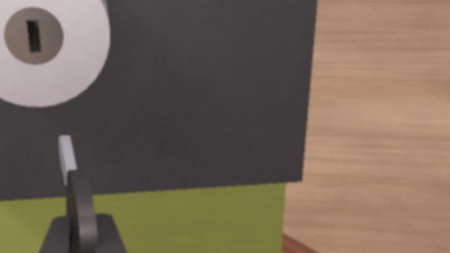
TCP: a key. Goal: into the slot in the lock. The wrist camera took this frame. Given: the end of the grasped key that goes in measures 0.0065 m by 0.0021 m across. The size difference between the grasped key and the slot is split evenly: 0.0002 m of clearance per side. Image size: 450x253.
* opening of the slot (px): (33, 36)
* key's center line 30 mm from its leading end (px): (80, 233)
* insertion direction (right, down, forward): [-0.04, -0.49, 0.87]
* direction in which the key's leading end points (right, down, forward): [-0.17, -0.66, 0.74]
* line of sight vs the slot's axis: 18°
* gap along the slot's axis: 2 mm
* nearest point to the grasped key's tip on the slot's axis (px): (33, 38)
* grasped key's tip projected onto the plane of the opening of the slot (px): (63, 136)

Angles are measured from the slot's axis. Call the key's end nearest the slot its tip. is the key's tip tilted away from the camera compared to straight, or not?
no

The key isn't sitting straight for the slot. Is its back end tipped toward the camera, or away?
Away

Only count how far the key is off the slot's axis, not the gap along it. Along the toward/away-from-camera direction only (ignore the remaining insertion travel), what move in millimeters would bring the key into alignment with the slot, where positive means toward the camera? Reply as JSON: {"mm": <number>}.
{"mm": 22}

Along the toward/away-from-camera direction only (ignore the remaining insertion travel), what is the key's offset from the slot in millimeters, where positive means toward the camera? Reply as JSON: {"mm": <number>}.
{"mm": -22}

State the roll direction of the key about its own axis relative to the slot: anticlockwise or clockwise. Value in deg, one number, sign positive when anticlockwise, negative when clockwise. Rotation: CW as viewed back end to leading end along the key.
-6

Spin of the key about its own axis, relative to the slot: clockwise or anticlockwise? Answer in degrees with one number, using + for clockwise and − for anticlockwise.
6

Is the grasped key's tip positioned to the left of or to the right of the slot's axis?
right

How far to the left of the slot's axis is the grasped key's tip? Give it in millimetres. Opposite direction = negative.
-9

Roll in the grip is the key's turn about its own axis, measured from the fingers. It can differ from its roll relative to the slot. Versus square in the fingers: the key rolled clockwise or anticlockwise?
clockwise

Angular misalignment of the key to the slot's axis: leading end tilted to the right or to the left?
left

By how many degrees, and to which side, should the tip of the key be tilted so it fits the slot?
9° to the right
